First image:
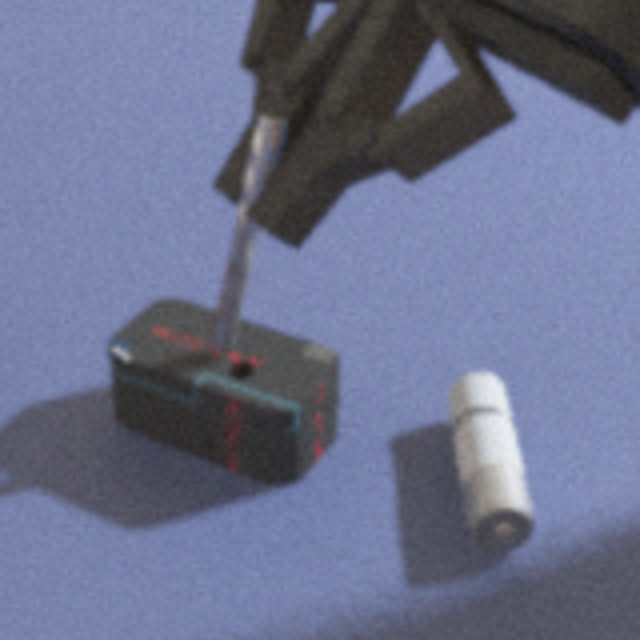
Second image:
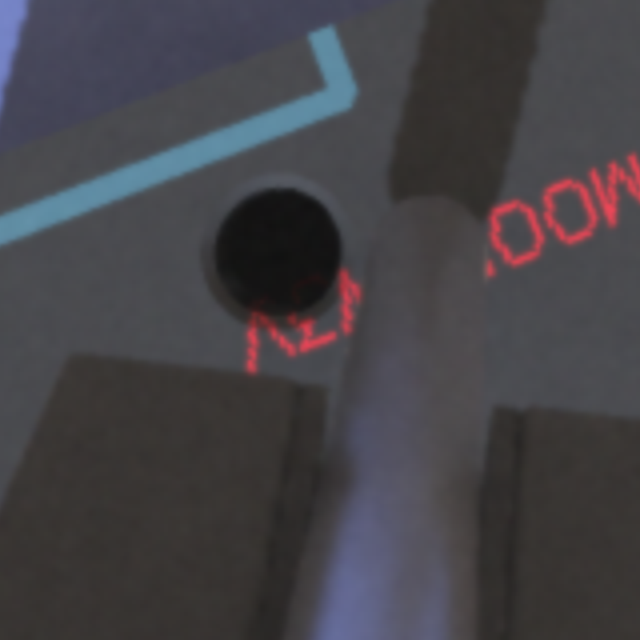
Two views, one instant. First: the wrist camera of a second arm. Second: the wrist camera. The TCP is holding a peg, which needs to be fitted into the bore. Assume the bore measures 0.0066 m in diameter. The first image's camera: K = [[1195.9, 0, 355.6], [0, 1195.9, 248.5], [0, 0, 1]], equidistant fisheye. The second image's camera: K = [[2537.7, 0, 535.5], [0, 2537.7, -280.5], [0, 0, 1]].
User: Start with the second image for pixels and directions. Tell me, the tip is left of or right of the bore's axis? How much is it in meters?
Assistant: Right, 0.008 m

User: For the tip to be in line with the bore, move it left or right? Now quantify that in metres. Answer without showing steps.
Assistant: Left, 0.008 m

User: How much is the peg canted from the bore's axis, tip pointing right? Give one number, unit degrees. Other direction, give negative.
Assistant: 3

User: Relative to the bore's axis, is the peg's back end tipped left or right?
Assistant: Left

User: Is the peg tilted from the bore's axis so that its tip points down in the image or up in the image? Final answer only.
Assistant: Up

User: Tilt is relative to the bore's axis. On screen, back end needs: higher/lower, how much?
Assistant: Higher, 13°
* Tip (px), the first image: (220, 346)
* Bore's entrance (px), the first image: (240, 369)
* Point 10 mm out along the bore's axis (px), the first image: (239, 334)
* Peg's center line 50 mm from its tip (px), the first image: (265, 151)
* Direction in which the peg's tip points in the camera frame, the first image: [-0.24, 0.89, 0.39]
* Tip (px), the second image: (428, 251)
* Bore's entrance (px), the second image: (277, 251)
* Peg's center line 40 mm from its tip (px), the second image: (393, 539)
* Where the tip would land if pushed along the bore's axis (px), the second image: (427, 251)
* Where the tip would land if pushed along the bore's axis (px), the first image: (221, 354)

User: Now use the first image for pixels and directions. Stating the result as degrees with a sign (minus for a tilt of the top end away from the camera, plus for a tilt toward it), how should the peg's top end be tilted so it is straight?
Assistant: +5°

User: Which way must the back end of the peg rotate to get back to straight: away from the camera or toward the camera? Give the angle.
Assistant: Toward the camera, 5°
